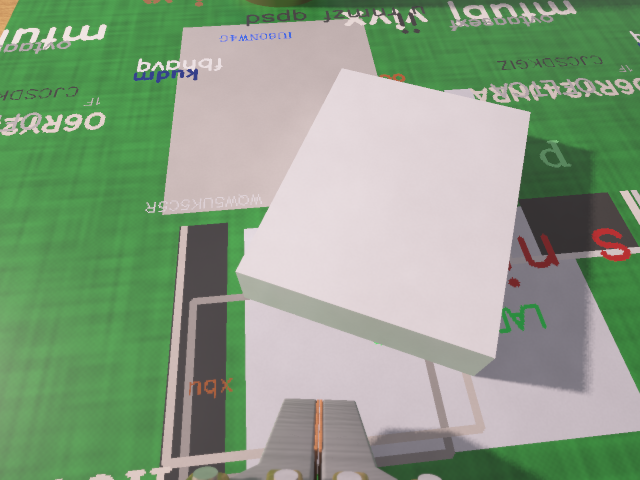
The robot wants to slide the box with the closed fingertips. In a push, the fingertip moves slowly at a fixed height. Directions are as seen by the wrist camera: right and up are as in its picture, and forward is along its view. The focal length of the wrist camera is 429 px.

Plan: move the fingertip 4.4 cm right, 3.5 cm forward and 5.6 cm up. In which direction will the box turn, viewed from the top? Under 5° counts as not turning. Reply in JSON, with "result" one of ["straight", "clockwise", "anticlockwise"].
{"result": "anticlockwise"}

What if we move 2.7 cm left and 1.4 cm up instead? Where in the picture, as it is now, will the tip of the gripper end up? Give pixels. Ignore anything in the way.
(228, 382)
